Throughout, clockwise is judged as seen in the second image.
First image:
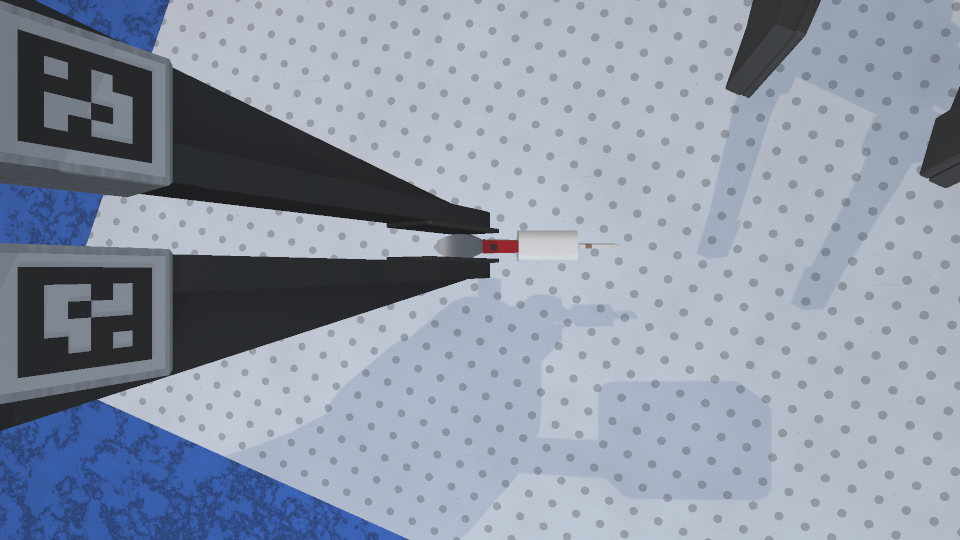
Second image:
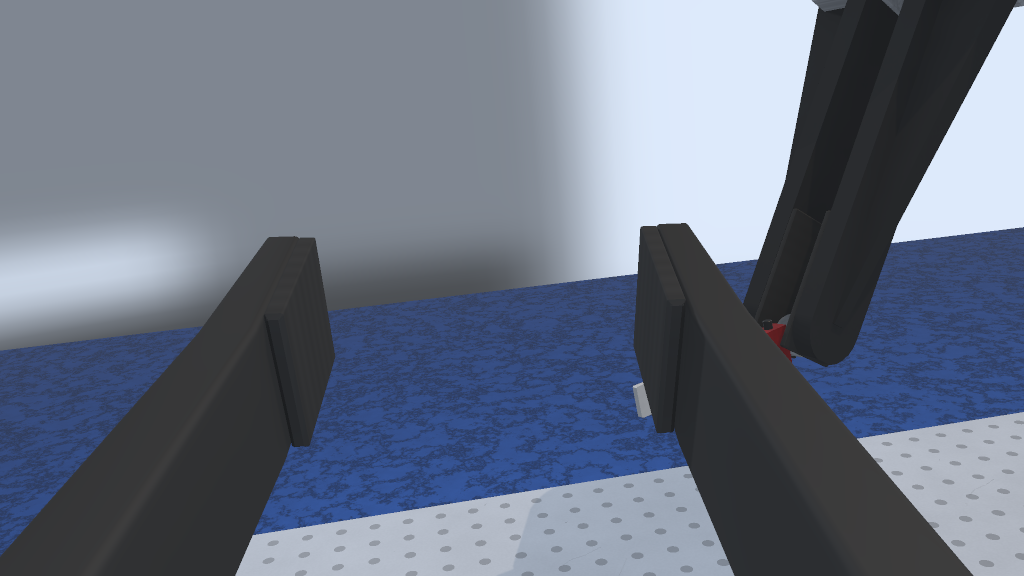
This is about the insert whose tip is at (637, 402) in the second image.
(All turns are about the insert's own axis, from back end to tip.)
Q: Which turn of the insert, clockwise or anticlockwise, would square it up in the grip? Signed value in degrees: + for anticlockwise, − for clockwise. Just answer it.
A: -6
